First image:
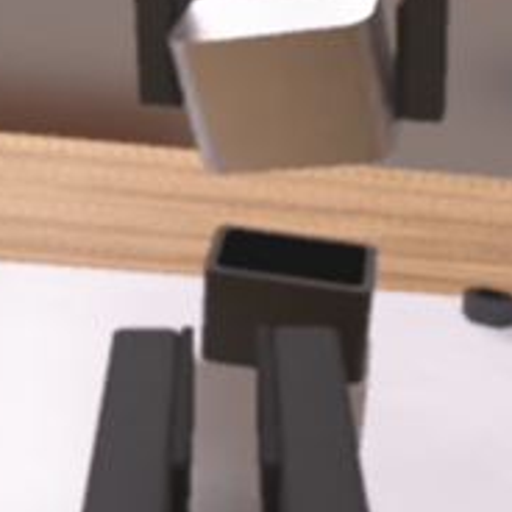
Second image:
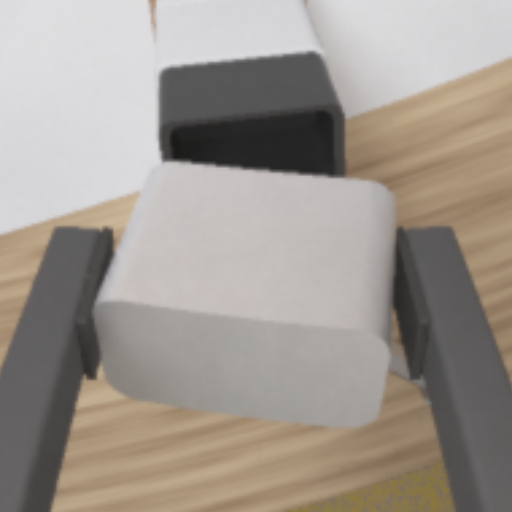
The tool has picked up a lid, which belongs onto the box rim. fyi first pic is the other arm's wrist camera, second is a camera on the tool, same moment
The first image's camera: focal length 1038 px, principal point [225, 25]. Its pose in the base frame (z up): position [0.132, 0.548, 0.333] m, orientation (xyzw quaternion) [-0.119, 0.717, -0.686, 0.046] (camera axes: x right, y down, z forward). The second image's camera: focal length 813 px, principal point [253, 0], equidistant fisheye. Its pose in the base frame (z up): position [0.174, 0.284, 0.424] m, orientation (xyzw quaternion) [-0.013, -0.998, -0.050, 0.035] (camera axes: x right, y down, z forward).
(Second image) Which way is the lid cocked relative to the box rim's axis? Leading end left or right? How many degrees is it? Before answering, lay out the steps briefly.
Leading end at [269, 225]
30 mm back along its center line: [237, 369]
If it were straight, that would be at [294, 357]
The difference has a component of 58.1 px left
At about 7.3 px/mm, that's 58.1 / 7.3 = 8.0 mm
Its rear end leans asin(8.0 / 30) = 15° that way, so its leading end points right
So: right, 15°
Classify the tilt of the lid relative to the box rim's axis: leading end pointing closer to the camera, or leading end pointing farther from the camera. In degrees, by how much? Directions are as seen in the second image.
closer, 3°
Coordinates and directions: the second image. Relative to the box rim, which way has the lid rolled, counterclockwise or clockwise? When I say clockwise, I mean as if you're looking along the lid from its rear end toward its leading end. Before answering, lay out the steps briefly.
Across its leading end, its midline runs from [150, 211] to [392, 236]
Matched to the box rim, that would run from [151, 218] to [393, 230]
So it's rolled about 4° clockwise
So: clockwise
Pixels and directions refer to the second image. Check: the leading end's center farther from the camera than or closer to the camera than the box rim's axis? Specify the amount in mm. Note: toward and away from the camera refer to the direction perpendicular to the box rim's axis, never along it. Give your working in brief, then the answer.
The second image: leading end at [269, 225], box rim at [254, 155]
The first image: leading end at [304, 140], box rim at [292, 256]
Let g be the gap along the axis, d the offset away from the second image's camera, and s the offset to the right in the second image
s ≈ 0.5 mm
In the second image it looks 11.9 mm out along the axis: 0.55 g + 0.83 d = 11.9
In the first image it looks 23.7 mm out along the axis: 0.85 g - 0.53 d = 23.7
Solving: g = 26.1 mm, d = -2.9 mm
So: closer, 2.9 mm
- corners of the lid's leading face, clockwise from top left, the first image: [226, 121], [405, 105], [394, 163], [198, 177]
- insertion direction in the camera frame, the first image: [-0.05, 0.94, 0.33]
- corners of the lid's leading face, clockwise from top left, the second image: [144, 157], [400, 181], [385, 285], [156, 260]
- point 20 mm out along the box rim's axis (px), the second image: [265, 218]
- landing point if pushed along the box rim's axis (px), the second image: [254, 142]
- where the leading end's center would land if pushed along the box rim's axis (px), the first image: [295, 249]
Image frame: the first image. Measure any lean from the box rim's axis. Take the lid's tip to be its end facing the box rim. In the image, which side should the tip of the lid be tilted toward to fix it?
Left
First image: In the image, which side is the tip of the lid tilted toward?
Right
